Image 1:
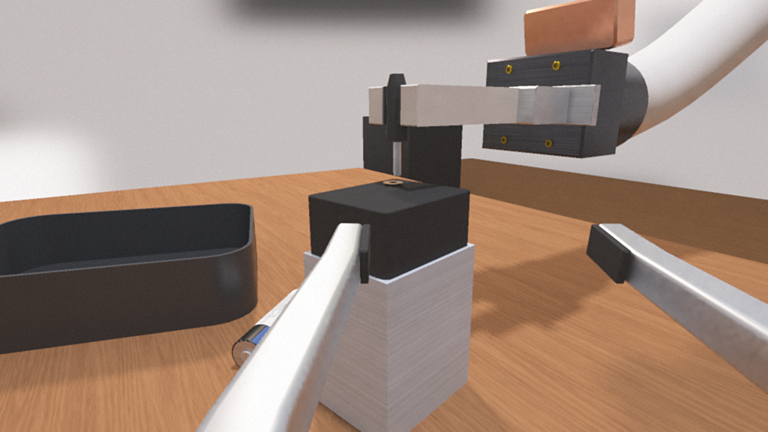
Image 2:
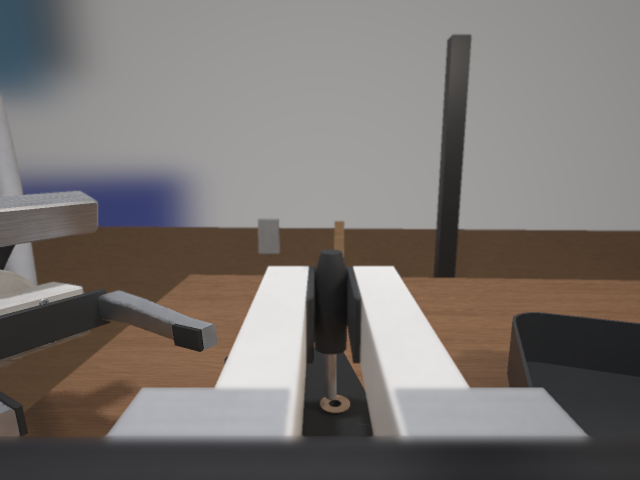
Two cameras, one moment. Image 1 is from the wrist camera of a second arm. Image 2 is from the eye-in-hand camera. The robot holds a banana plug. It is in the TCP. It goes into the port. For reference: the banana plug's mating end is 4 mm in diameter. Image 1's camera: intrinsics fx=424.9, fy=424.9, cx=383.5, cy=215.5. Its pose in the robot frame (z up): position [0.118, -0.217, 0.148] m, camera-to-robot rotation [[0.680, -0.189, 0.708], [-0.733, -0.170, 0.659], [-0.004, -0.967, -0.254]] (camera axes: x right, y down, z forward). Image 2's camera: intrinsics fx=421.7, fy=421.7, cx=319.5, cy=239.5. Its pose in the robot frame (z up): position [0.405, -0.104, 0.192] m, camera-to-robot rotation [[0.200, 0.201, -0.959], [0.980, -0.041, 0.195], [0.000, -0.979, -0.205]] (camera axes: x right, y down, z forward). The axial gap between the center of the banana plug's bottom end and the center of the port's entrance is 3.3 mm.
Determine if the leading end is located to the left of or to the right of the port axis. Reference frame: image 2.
left

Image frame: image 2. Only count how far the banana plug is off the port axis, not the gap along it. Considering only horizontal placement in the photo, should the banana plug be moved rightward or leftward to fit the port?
It should be moved rightward.

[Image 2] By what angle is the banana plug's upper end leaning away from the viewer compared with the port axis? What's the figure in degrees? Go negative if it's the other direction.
+1

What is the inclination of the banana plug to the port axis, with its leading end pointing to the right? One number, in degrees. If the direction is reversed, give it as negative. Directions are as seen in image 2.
0

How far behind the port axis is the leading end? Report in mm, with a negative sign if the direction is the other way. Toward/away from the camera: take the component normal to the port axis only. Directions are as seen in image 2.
-1.7

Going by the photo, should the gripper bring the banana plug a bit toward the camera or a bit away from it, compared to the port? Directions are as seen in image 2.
A bit away from the camera, 1.7 mm.
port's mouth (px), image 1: x=393, y=182
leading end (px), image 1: x=397, y=176
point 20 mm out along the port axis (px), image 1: x=393, y=143
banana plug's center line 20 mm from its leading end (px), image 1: x=397, y=136
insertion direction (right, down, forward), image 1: [0.00, 0.97, 0.25]
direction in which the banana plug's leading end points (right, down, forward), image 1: [0.01, 0.97, 0.26]
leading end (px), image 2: x=330, y=397
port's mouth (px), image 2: x=335, y=403
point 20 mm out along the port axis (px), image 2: x=335, y=348
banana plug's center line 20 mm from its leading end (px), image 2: x=330, y=341
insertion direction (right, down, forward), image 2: [0.00, 0.98, 0.21]
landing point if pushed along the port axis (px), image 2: x=330, y=406
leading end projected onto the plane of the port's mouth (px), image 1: x=397, y=182

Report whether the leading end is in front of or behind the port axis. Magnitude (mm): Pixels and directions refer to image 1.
0.4 mm in front
